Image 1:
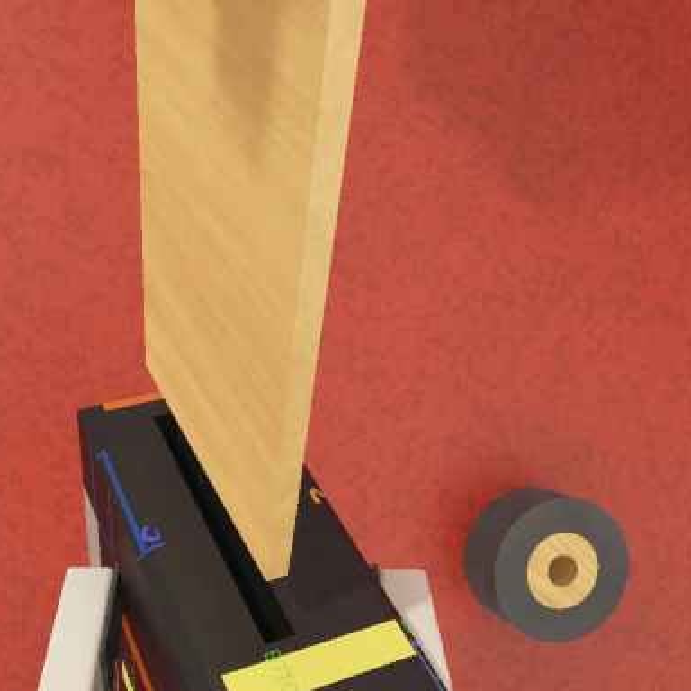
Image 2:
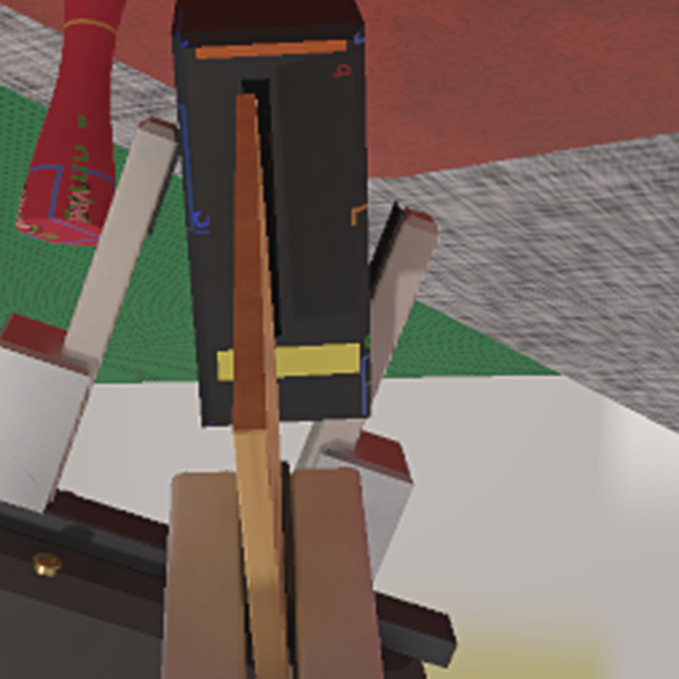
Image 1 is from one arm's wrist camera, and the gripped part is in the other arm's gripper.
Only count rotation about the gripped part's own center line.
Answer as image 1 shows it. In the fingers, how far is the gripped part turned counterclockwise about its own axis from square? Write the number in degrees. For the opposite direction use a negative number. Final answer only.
2.6
